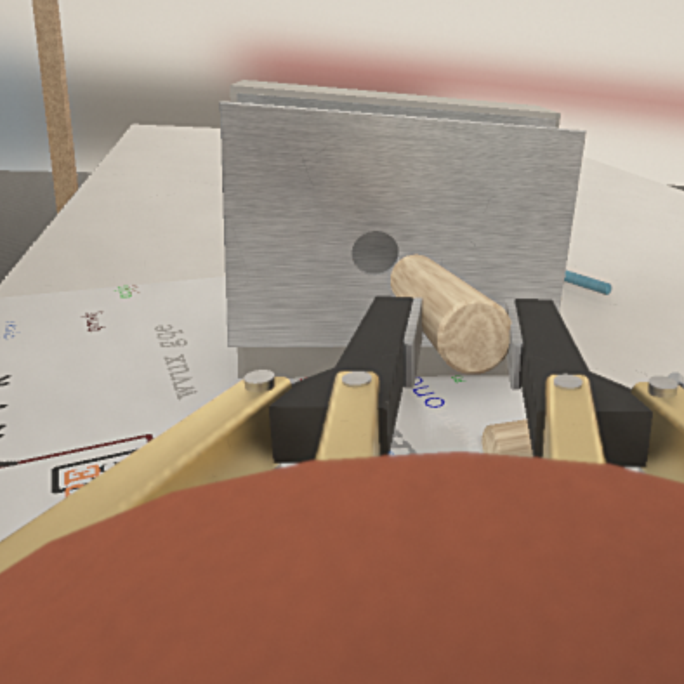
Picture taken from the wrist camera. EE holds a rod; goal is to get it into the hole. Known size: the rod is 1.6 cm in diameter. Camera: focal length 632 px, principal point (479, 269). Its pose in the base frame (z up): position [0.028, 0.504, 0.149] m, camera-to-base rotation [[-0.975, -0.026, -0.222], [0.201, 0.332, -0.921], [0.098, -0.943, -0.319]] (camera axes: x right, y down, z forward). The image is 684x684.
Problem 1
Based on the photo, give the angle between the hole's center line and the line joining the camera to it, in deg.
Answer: 18
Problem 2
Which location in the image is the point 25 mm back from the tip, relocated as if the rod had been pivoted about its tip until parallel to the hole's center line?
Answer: (424, 310)
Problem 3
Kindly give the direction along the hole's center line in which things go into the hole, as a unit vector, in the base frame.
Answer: [0.00, -1.00, 0.00]
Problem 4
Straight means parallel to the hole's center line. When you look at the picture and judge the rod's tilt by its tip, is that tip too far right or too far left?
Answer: The tip is too far left.
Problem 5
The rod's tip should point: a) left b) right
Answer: b
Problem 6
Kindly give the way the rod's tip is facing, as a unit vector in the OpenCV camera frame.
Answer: [-0.26, -0.14, 0.95]
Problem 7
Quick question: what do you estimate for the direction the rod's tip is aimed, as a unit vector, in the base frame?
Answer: [0.05, -0.98, -0.20]
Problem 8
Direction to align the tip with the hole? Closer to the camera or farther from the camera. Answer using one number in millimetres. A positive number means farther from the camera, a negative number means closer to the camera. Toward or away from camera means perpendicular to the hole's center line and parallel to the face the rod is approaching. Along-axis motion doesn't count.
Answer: 3.0
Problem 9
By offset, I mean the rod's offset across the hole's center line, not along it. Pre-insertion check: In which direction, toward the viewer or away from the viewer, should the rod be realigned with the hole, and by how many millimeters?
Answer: Away from the viewer, 3.0 mm
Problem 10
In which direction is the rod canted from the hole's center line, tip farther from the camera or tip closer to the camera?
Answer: Farther
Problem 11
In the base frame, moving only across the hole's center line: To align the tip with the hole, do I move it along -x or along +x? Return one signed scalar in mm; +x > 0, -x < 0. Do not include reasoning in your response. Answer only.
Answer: 10.0
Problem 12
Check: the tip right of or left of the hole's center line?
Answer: Right
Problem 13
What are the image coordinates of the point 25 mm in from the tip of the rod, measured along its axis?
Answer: (430, 293)
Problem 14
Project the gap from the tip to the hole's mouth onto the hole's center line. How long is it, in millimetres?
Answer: 43.3 mm
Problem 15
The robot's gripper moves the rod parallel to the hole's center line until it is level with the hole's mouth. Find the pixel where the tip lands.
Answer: (402, 239)
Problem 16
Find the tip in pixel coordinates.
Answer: (415, 279)
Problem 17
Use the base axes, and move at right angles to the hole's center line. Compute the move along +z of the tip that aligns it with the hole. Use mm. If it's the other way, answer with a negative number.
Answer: -5.9
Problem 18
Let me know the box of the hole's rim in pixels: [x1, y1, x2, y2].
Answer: [351, 231, 399, 275]
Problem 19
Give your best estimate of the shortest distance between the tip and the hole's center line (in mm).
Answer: 11.6
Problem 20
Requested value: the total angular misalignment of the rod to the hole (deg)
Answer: 12
